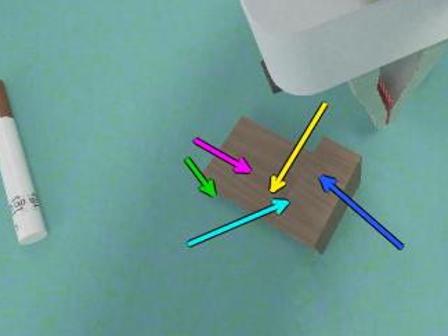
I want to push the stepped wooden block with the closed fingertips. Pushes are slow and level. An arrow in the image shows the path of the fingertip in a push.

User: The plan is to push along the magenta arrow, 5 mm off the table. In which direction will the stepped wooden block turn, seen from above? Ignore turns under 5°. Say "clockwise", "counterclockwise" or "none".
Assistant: none
